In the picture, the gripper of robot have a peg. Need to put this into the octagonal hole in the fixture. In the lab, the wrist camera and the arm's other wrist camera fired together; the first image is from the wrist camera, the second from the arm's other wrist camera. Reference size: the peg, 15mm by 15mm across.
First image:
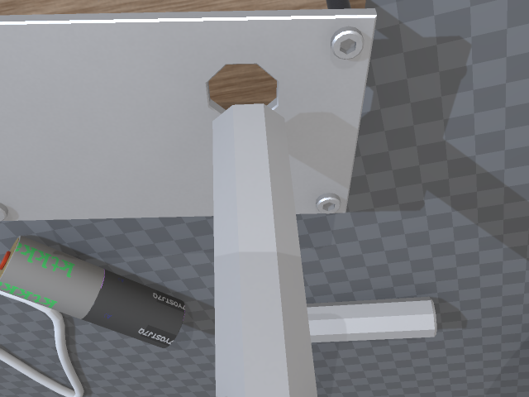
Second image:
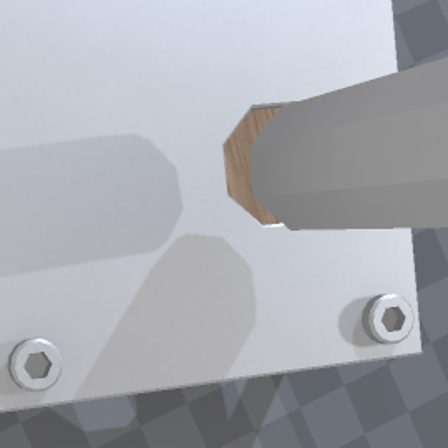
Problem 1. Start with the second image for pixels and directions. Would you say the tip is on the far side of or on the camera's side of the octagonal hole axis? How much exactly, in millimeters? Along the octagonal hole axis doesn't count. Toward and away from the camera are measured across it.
Camera's side, 2 mm
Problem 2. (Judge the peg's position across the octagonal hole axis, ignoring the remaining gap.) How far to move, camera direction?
2 mm away from the camera.
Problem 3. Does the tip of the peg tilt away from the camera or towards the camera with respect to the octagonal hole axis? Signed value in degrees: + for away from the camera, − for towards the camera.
7
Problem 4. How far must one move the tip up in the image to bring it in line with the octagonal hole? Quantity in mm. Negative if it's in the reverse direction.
1
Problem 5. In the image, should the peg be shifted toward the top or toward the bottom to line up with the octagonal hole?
Toward the top
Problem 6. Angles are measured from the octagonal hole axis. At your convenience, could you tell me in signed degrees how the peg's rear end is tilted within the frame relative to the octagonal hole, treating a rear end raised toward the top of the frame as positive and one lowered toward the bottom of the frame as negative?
-2°
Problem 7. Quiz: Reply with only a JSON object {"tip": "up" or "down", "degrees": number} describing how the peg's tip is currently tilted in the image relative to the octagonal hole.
{"tip": "up", "degrees": 2}
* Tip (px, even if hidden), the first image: (248, 126)
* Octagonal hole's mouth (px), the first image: (242, 94)
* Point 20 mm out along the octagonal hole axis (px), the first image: (242, 156)
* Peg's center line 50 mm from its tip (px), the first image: (263, 356)
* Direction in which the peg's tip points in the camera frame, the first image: [-0.07, -0.81, 0.58]
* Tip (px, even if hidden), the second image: (307, 166)
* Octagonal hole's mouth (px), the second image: (280, 164)
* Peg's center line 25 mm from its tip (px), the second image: (417, 150)
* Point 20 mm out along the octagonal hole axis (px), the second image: (373, 142)
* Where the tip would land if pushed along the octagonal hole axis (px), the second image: (270, 174)
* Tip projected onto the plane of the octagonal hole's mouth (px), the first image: (248, 100)
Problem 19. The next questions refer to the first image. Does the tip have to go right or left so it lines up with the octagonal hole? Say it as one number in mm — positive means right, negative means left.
-1
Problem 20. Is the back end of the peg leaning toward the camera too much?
No
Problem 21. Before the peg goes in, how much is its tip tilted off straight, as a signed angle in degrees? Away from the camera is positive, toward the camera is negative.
-7°
